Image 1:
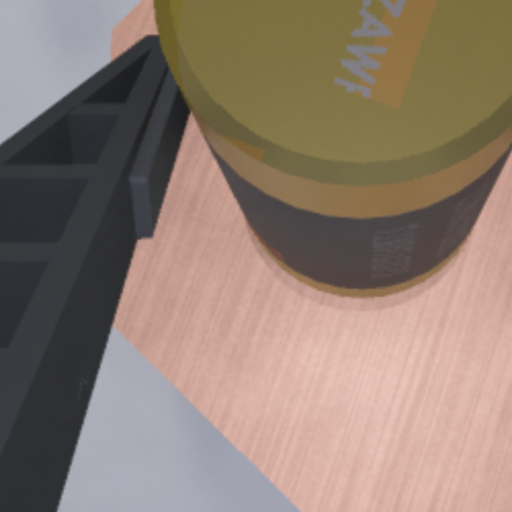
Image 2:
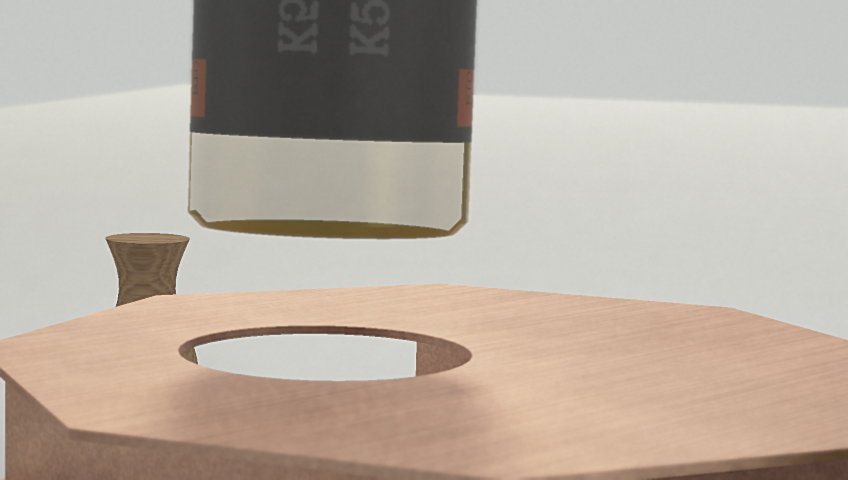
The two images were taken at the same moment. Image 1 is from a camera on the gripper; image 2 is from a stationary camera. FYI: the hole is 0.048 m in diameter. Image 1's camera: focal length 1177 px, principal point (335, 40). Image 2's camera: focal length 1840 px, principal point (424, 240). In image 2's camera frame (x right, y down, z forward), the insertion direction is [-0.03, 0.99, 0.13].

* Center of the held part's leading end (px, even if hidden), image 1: (361, 176)
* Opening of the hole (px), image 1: (359, 190)
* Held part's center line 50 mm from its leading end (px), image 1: (360, 102)
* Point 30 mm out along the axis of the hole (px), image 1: (360, 164)
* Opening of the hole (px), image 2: (325, 350)
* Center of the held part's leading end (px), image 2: (328, 228)
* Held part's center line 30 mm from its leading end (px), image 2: (334, 42)
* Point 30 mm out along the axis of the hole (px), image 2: (329, 168)
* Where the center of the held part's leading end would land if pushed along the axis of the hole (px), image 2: (325, 351)
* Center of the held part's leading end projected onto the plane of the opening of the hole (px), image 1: (360, 193)

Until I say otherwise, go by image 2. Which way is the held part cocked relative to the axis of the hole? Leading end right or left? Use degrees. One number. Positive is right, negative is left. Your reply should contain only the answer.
-1

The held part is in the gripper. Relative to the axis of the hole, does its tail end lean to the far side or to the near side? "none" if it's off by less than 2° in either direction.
Far side

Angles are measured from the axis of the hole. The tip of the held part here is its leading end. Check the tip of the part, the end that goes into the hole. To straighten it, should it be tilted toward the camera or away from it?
Away from it

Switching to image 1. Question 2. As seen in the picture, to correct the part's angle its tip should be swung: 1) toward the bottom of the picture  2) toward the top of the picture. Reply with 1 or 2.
2

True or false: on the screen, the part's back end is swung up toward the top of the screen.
True
